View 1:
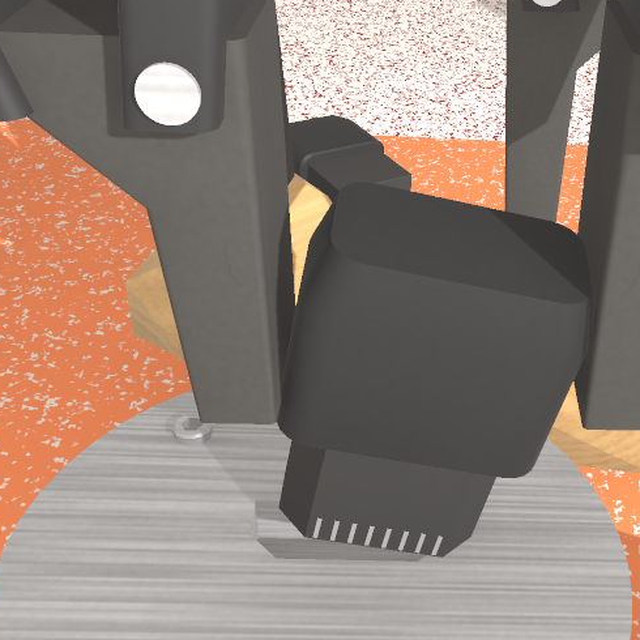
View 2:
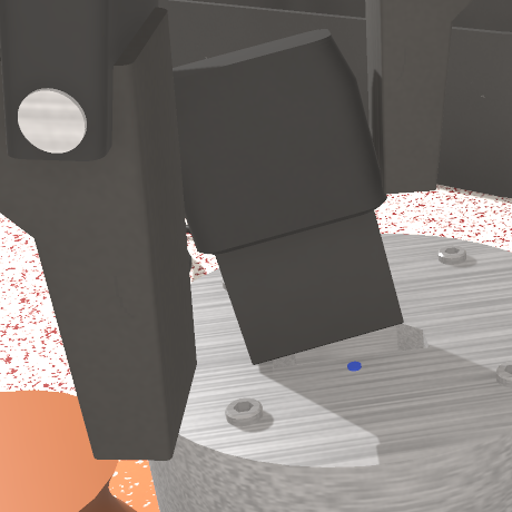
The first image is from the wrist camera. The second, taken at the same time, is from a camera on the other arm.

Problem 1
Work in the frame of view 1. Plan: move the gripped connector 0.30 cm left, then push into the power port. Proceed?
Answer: No. Tilt the gripped connector's back end 9 deg left and 7 deg to the far side, pivoting on its lower end. Then make that move, and push it straight in.
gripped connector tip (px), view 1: (376, 517)
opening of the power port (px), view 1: (350, 530)
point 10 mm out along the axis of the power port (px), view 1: (351, 467)
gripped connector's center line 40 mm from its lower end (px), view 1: (461, 249)
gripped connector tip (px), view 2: (326, 333)
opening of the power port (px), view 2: (348, 342)
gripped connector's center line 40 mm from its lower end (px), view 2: (244, 62)
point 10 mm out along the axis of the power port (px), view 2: (342, 282)
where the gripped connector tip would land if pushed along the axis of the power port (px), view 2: (328, 345)
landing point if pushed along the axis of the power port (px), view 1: (376, 530)
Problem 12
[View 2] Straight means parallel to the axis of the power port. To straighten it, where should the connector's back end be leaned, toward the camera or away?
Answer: It should be leaned toward the camera.
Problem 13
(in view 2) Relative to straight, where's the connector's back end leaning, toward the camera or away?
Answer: It's leaning away from the camera.
